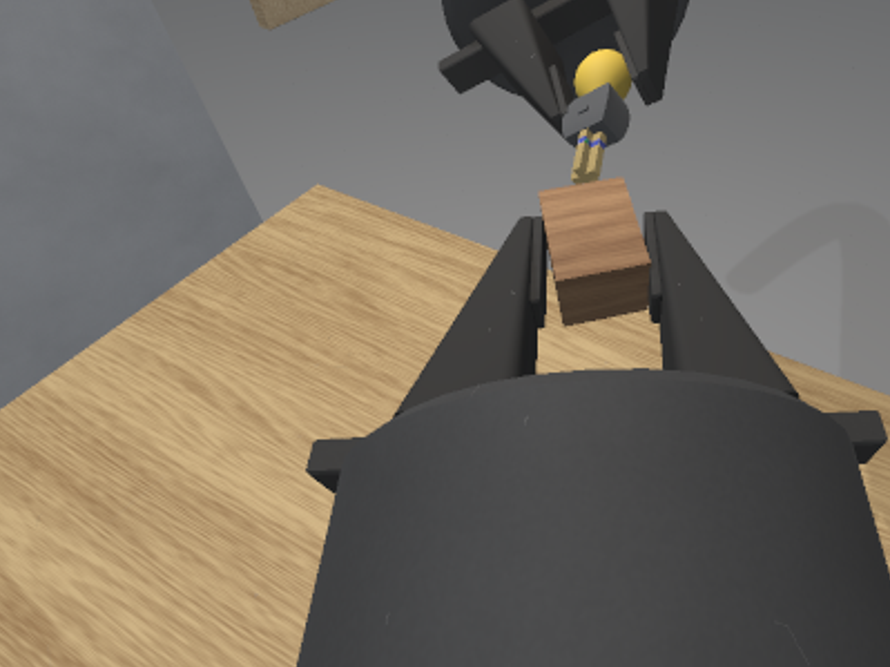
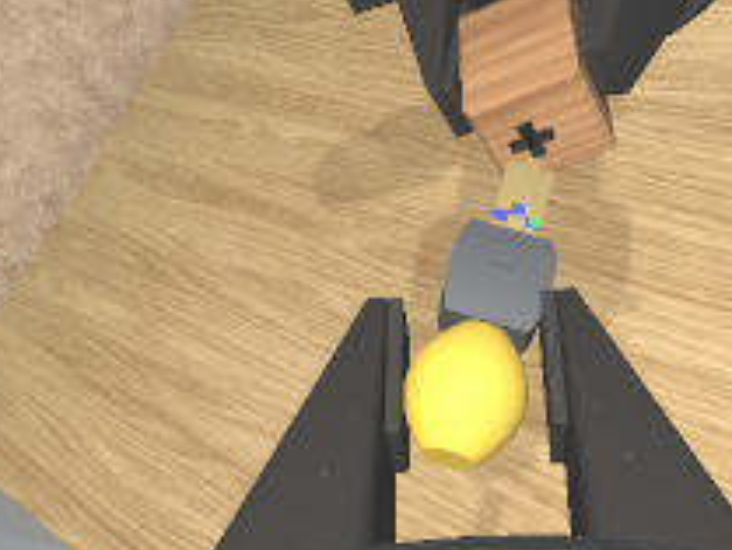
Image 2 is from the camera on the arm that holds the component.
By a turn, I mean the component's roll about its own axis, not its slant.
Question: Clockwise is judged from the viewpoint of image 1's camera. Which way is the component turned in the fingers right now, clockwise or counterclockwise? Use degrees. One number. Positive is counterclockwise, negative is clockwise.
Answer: +10
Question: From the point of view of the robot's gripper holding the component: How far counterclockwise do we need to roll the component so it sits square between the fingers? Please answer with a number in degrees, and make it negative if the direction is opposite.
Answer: +10
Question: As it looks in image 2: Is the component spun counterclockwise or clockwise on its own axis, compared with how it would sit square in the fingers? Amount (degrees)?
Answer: 10 deg clockwise
